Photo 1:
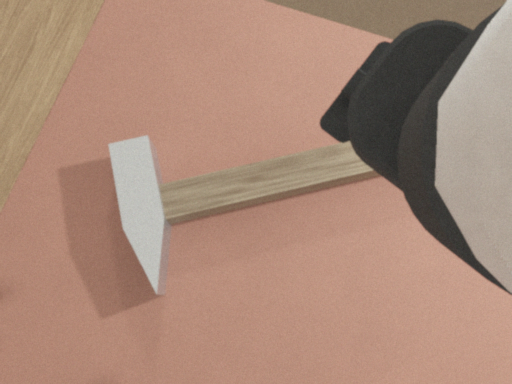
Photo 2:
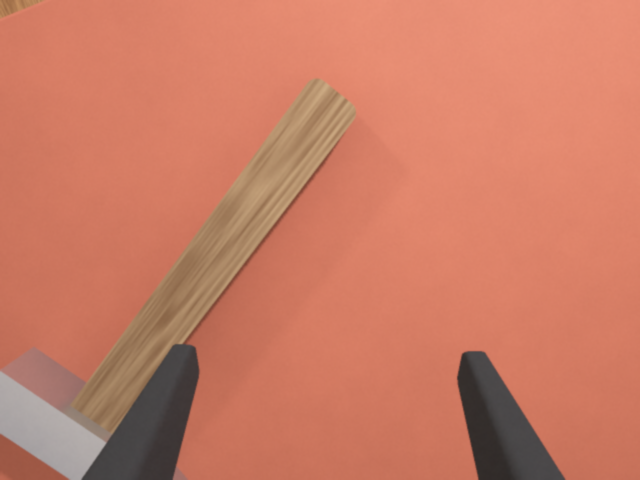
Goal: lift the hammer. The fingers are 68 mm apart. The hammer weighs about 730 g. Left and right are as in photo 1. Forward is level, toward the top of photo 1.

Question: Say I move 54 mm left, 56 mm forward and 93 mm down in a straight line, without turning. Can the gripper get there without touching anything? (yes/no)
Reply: yes
